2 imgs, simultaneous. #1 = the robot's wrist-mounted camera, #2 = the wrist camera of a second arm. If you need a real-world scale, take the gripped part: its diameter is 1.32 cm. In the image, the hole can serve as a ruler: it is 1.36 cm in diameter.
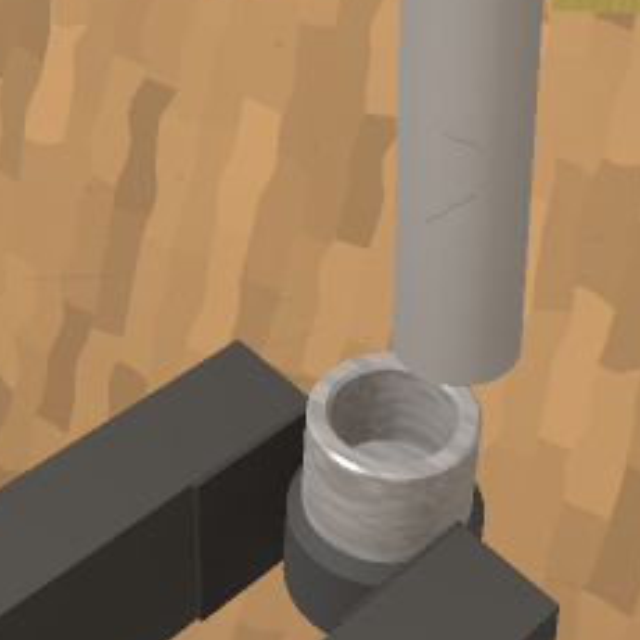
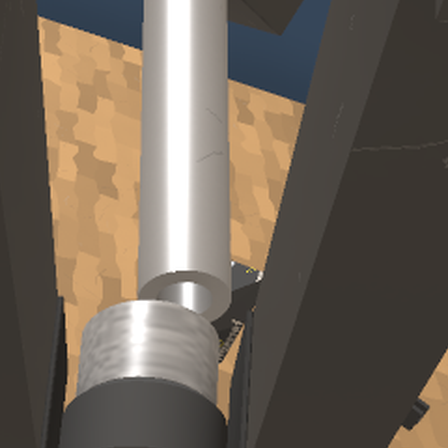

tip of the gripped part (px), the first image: (456, 342)
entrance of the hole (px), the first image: (394, 410)
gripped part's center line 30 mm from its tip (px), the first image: (467, 87)
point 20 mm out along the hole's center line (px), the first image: (409, 254)
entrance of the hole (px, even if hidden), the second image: (150, 341)
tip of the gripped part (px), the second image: (184, 300)
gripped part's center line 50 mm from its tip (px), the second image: (185, 32)
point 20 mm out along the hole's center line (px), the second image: (158, 223)
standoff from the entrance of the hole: 9.9 mm
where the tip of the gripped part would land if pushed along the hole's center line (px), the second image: (180, 359)
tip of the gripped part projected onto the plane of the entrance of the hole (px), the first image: (448, 416)
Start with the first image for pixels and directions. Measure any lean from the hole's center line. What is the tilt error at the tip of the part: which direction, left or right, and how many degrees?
Right, 3°
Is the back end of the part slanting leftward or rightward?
It slants leftward.
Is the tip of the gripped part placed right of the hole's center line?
yes
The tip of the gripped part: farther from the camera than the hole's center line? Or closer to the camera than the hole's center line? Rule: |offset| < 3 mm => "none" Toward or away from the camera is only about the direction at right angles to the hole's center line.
none
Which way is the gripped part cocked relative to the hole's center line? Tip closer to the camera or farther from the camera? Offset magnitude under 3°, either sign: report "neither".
neither
